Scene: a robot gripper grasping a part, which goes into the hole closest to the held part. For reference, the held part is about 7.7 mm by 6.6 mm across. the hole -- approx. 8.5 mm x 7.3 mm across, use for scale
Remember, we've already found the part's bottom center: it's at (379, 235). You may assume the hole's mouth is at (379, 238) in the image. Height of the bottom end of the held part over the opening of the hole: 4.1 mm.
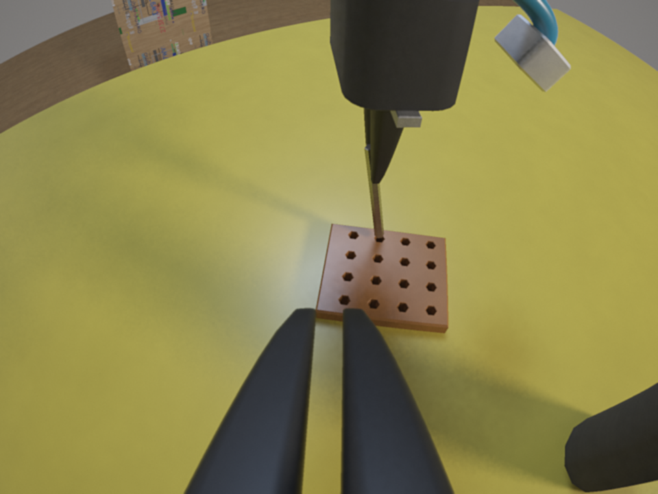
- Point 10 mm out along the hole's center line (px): (381, 230)
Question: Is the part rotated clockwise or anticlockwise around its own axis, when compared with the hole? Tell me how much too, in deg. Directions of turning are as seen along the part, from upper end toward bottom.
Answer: Can't tell exactly from this view: probably between 9° anticlockwise and 40° anticlockwise. I'd look again from closer, or from another side.
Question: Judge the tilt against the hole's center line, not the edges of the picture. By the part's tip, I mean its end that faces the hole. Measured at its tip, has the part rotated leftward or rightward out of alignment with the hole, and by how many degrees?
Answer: Rightward, 11°
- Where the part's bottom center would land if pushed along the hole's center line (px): (378, 238)
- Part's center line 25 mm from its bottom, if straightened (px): (383, 213)
